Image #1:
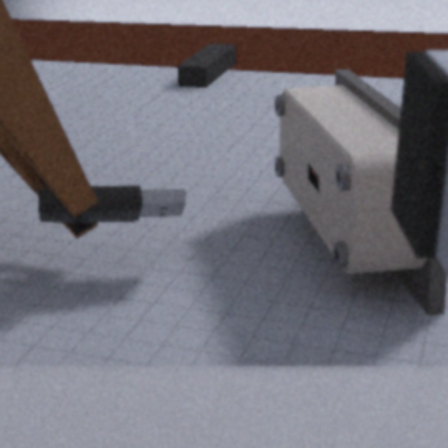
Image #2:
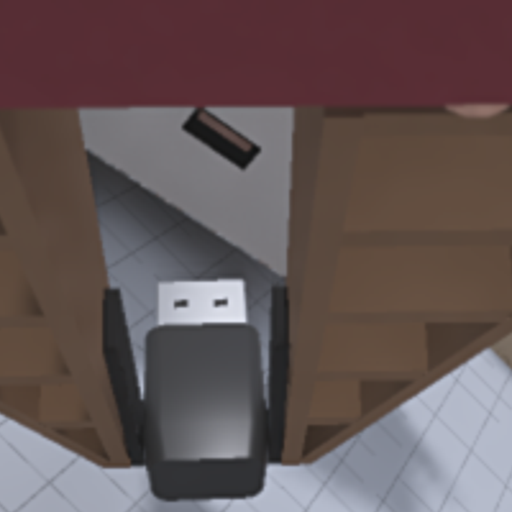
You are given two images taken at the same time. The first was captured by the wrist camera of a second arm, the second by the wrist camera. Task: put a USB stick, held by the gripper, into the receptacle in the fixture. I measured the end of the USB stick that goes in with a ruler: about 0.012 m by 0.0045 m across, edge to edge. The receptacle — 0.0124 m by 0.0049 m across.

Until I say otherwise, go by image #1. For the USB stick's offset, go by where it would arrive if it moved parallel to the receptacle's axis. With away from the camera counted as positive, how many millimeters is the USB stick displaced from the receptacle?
1.7 mm

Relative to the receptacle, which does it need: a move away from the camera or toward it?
toward

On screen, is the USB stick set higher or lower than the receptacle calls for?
lower

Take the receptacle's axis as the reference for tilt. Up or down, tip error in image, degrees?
Down 3°

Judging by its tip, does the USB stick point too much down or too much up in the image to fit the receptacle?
down

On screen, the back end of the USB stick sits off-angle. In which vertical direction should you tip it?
Down
